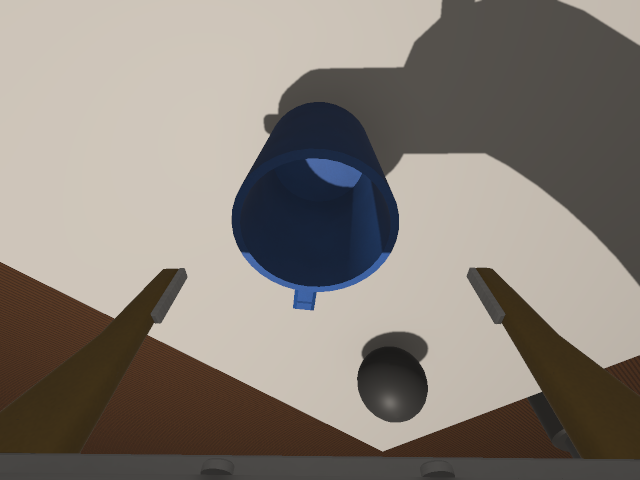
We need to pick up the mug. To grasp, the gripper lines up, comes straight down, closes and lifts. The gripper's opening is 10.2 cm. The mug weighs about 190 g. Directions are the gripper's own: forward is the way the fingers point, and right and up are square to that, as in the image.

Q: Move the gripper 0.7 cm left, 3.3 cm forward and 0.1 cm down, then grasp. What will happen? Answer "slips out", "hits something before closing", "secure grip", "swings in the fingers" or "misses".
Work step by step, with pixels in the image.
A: Open fingertips: (200, 227) and (422, 226)
Their height above the table: 8.0 cm
Way in: clear.
The fingers overlap it by 1.3 cm from their tips.
Width at the pads: 6.7 cm
Once gripped, the pads press on it about 10° from head-on.
Weight: about 190 g
Center of mass: (316, 192), 0.5 cm horizontally from the middle of where it's gripped
The pads can hold that.
Answer: secure grip
